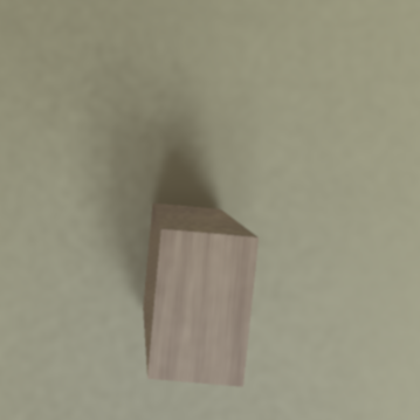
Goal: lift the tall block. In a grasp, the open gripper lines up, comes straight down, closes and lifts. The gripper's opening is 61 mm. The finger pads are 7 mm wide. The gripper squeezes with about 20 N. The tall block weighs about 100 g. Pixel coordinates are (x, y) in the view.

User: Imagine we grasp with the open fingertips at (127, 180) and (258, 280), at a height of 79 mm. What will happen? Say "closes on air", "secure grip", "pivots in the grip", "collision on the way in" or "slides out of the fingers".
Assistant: slides out of the fingers
